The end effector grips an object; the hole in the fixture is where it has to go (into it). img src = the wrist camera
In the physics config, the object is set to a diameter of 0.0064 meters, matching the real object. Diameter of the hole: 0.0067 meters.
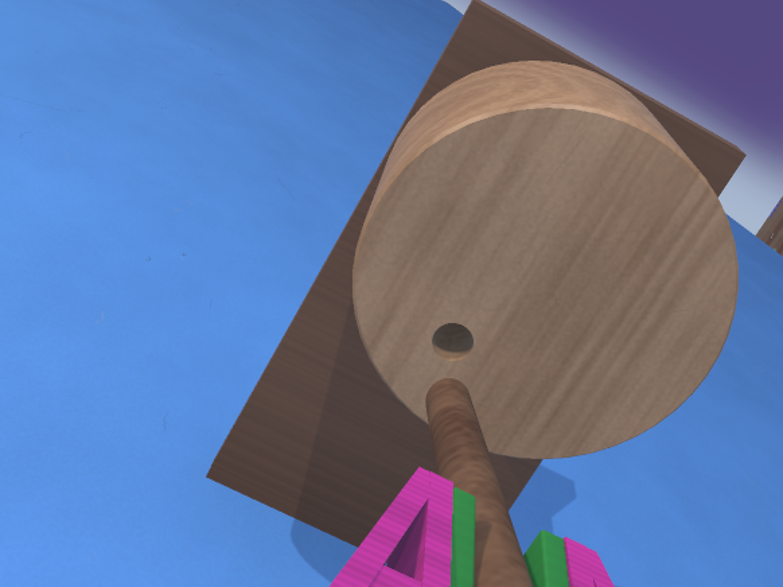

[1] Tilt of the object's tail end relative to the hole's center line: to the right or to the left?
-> right

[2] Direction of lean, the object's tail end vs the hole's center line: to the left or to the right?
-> right

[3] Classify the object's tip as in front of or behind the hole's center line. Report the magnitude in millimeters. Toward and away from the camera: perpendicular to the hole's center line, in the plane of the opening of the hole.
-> in front, 0.1 mm

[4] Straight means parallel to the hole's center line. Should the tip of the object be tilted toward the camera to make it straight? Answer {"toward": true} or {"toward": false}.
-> {"toward": true}
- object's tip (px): (447, 400)
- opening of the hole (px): (452, 341)
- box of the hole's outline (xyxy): [432, 323, 473, 360]
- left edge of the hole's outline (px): (431, 340)
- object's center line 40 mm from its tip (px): (480, 538)
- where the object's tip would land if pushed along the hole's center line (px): (452, 341)
